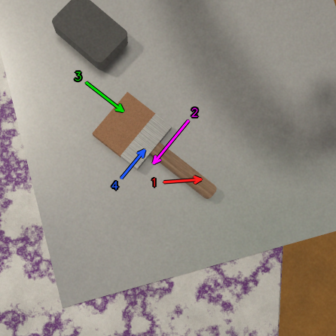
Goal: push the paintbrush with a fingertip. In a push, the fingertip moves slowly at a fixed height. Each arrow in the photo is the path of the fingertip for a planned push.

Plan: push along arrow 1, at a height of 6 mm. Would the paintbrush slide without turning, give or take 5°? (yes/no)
no

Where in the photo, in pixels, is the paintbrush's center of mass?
(148, 143)

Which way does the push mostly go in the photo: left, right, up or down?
right

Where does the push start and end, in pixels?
From (164, 182) to (200, 179)
